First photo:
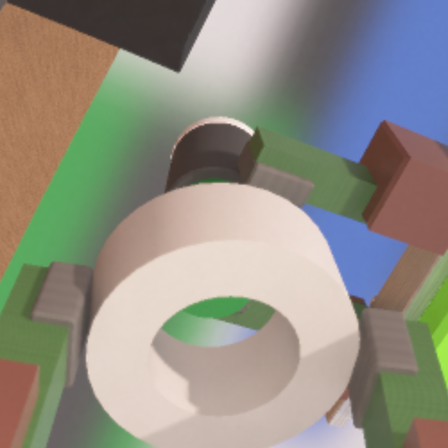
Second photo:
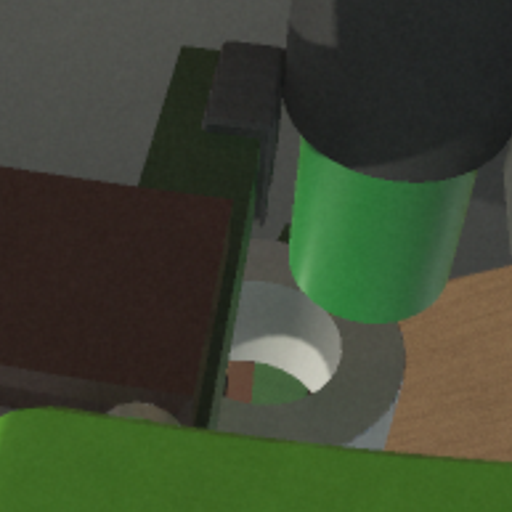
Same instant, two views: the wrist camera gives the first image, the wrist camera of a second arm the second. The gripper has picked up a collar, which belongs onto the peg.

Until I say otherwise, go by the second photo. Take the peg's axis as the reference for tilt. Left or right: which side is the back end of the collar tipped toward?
Left
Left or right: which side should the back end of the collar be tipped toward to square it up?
Right
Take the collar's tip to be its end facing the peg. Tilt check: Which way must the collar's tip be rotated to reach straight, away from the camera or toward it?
The tip must be rotated 6.9° toward the camera.
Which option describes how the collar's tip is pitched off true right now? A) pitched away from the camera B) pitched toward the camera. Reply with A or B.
A
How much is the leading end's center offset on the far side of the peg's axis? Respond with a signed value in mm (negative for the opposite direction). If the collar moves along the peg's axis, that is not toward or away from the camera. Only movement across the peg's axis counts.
+3
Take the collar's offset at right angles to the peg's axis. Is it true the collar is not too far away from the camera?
No
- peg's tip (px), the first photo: [209, 278]
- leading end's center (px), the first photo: [214, 292]
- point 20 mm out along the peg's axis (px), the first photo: [204, 335]
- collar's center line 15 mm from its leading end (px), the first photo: [222, 345]
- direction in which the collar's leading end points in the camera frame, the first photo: [-0.05, -0.47, 0.88]
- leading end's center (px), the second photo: [259, 340]
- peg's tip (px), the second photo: [369, 257]
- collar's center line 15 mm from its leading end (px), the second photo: [249, 404]
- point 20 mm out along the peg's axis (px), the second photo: [351, 348]
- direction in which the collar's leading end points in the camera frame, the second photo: [0.13, -0.85, -0.51]
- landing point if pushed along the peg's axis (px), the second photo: [270, 224]
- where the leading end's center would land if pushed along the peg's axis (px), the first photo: [219, 222]
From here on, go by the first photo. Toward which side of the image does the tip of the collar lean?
Left
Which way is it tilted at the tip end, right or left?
left
